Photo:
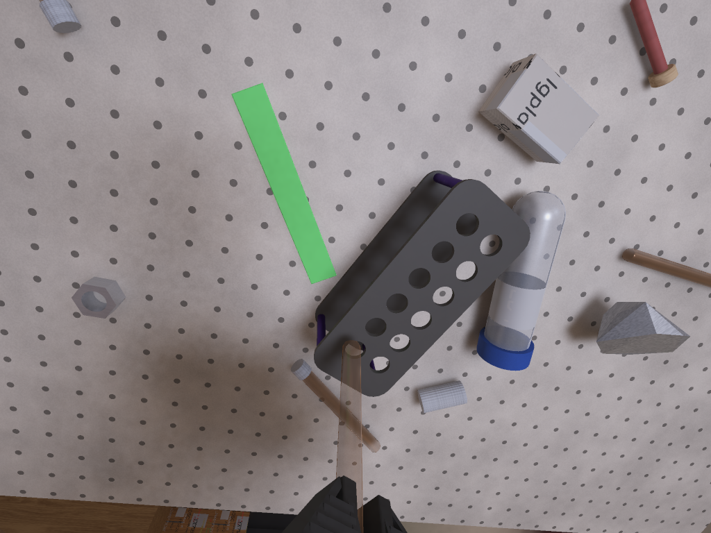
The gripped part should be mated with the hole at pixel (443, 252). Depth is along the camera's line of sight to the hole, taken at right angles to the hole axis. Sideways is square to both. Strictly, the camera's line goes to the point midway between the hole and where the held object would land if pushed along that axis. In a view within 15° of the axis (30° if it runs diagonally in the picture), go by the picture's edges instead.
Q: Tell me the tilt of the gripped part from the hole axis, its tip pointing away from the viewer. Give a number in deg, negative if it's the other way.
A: -5.7
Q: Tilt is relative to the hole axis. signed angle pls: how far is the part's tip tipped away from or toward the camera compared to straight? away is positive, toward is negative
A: -5.7°
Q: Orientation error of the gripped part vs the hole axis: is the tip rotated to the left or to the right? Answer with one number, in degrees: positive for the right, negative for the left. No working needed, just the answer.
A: 8.8
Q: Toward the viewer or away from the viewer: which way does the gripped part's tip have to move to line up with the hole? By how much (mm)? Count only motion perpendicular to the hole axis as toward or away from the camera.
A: Toward, 21 mm
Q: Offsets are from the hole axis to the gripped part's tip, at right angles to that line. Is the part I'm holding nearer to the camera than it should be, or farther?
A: It's farther than it should be.
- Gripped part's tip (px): [351, 345]
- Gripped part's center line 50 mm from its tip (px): [349, 448]
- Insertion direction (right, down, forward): [-0.10, -0.36, 0.93]
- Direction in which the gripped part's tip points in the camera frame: [0.00, -0.50, 0.87]
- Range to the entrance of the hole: 15.7 cm
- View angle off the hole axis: 27.5°
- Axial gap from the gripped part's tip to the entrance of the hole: 7 mm
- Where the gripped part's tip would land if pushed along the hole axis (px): [350, 337]
